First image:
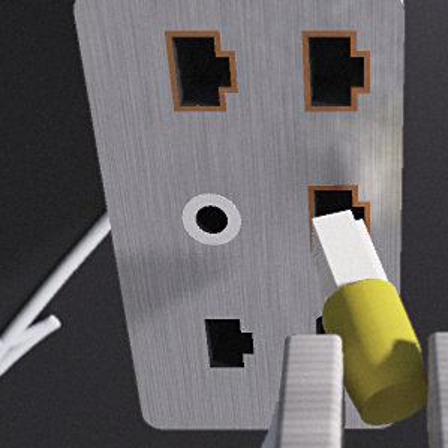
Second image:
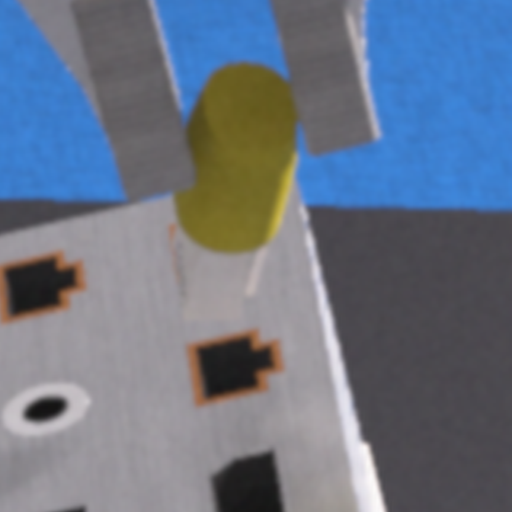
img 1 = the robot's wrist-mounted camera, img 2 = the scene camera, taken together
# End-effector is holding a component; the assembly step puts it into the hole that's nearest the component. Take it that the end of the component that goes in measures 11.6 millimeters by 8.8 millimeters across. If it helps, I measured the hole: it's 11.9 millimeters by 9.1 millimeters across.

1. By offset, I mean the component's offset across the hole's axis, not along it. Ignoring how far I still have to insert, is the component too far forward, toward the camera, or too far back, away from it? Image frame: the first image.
It's too far forward.
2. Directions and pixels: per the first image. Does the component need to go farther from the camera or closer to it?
Farther from the camera, by 2.8 mm.
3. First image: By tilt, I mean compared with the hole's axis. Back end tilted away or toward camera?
away
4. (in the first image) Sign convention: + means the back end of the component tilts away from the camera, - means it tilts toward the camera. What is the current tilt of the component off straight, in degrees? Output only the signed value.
+22
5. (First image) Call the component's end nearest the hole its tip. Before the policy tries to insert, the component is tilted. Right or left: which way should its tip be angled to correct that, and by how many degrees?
Right, 20 degrees
